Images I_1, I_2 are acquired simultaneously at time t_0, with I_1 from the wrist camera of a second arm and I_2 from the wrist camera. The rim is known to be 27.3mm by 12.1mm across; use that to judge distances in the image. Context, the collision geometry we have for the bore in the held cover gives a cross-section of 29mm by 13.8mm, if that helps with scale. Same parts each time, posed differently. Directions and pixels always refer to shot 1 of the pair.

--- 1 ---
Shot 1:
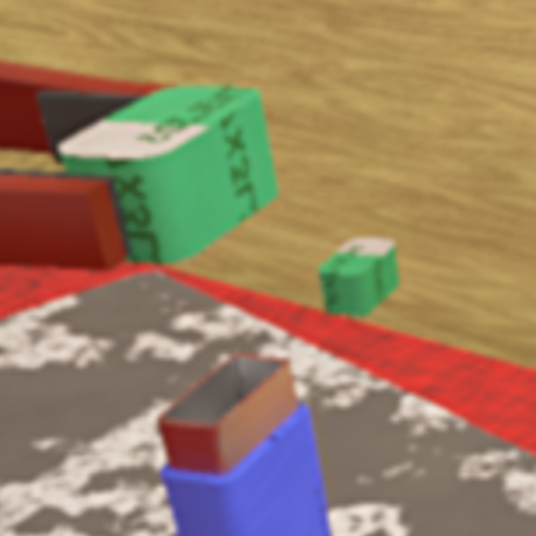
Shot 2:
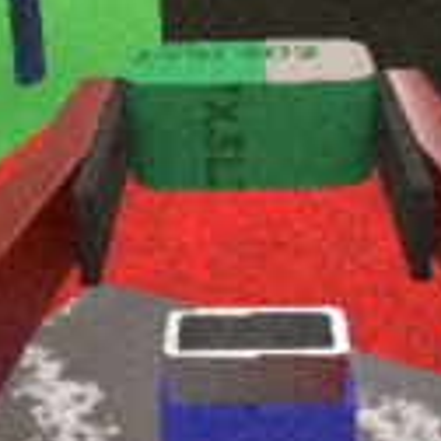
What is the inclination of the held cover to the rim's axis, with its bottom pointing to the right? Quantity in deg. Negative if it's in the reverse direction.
0.0
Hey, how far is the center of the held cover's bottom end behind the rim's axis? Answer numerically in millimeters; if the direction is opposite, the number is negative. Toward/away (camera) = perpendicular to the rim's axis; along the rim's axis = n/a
0.0
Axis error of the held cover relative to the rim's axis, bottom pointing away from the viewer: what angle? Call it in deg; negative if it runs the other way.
0.0
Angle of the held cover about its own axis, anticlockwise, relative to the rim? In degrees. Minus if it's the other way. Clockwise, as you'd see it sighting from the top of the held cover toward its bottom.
0.0
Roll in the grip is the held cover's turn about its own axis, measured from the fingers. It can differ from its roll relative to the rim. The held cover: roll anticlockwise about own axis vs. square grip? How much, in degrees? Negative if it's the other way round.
0.0
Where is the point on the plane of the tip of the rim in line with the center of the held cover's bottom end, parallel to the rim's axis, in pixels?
[224, 389]

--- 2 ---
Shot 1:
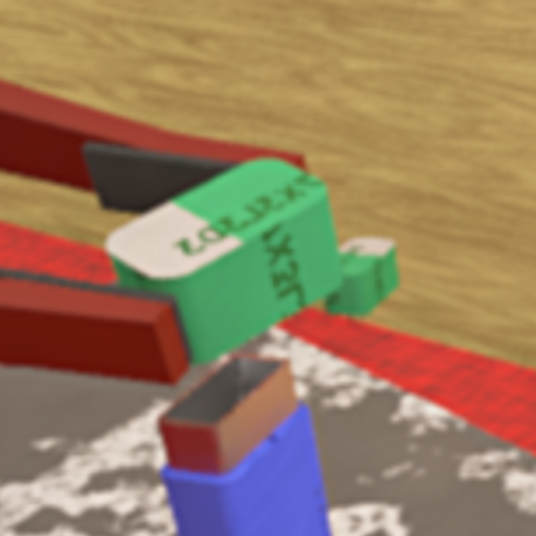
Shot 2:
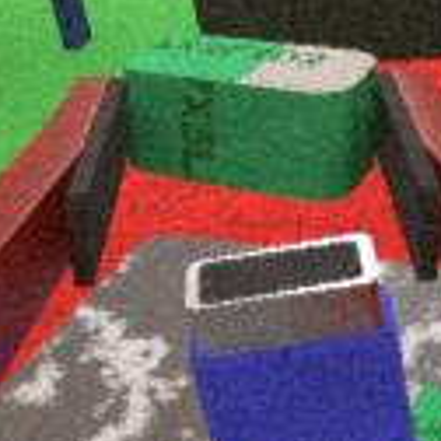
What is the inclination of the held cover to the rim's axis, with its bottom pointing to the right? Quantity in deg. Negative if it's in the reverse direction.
2.5
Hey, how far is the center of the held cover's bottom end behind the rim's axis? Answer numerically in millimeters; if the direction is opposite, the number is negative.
-2.6
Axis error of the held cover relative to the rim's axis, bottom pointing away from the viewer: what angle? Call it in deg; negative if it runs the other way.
10.0
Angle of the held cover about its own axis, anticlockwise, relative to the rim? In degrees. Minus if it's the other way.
-24.0
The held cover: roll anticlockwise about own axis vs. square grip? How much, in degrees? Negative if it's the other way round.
-24.0
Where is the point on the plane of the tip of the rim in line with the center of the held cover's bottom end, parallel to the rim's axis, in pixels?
[259, 389]

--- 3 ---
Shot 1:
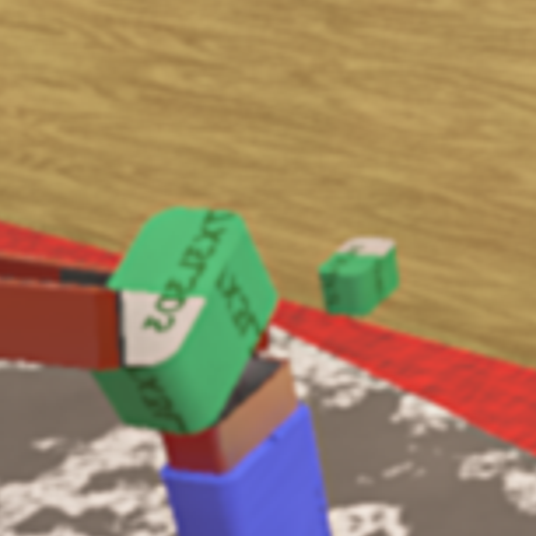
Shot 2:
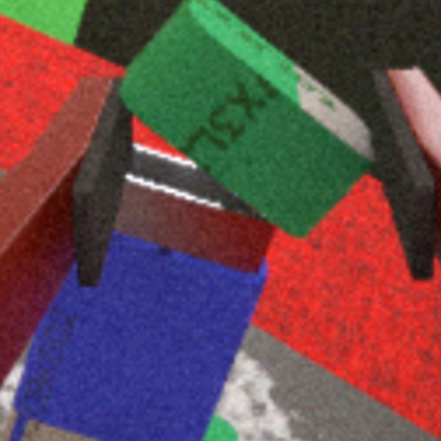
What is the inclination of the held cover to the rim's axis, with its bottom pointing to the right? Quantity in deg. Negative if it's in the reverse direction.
12.1
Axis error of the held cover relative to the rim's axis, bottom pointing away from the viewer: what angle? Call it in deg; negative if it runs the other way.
17.3
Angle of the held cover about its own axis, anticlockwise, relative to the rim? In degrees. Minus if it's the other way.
0.2
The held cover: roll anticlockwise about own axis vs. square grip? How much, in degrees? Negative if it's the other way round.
0.1
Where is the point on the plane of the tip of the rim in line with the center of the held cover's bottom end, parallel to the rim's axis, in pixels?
[208, 391]

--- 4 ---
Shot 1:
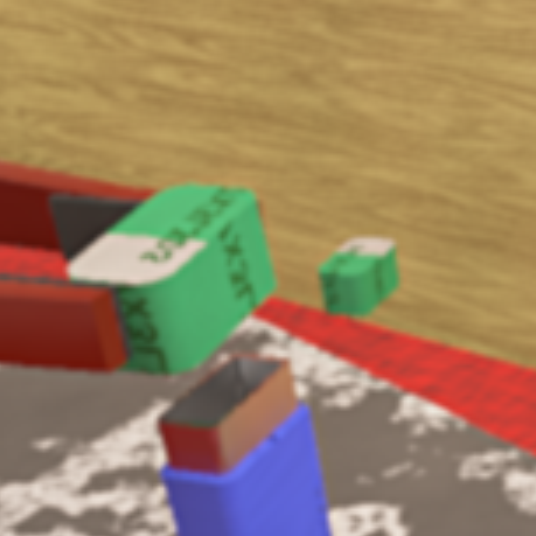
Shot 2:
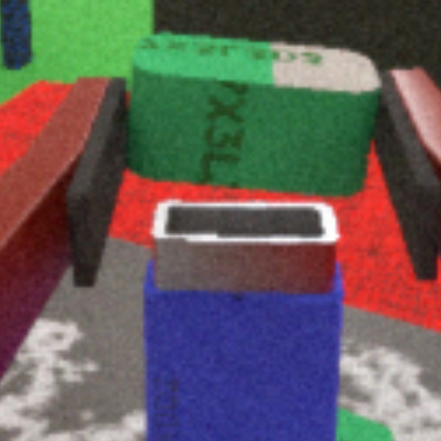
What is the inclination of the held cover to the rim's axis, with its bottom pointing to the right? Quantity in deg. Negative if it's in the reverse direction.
2.8
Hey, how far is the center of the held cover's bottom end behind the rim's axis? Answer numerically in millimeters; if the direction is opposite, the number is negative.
2.4
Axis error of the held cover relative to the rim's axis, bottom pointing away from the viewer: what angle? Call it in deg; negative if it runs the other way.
3.6
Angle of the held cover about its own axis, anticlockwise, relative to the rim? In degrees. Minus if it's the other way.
0.0
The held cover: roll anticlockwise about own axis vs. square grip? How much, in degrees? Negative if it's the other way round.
0.0
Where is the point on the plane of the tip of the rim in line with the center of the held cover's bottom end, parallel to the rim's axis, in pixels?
[205, 386]

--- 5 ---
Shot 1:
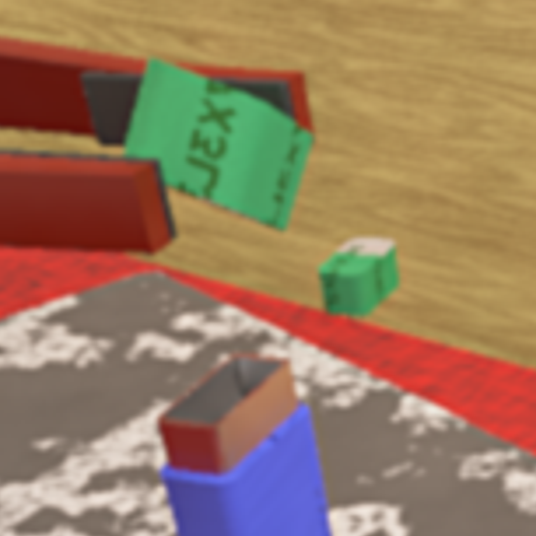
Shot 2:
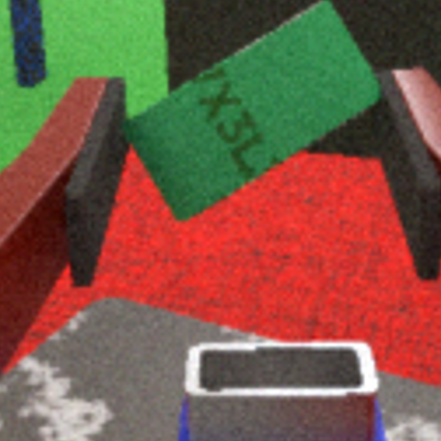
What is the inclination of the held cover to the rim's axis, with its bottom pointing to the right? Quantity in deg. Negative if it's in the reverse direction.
-29.4
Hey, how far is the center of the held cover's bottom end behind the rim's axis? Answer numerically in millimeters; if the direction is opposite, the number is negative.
-3.2
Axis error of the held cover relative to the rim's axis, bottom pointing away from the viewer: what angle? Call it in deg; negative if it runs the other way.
-17.5
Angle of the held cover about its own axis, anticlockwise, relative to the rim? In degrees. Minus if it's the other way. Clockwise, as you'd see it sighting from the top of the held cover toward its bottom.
11.9
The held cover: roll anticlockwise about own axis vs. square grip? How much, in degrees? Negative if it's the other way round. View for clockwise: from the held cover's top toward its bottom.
7.4
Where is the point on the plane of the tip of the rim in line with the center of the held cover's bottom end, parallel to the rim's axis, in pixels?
[248, 392]

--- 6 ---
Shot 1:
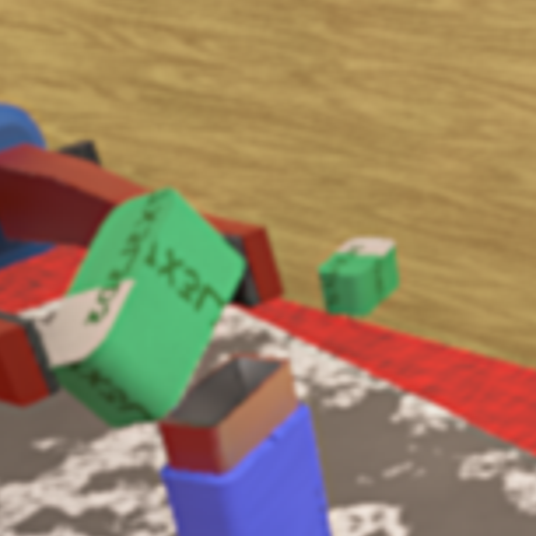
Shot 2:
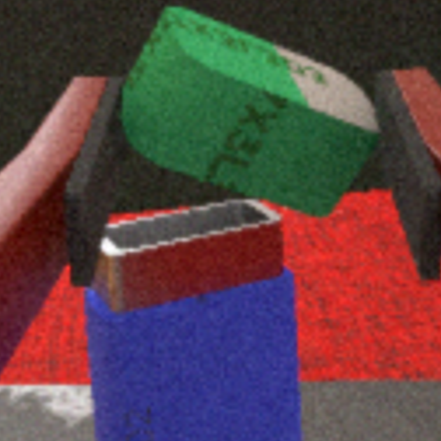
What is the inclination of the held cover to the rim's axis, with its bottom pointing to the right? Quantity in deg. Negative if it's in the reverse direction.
32.3
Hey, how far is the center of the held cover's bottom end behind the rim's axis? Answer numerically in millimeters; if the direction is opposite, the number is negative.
-2.4
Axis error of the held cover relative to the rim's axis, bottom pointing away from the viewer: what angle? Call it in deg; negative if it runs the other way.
7.7
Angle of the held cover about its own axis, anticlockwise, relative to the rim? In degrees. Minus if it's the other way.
-6.7
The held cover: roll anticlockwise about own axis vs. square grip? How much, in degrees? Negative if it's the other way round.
15.9
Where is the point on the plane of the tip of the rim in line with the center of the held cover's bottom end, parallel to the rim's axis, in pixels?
[191, 401]
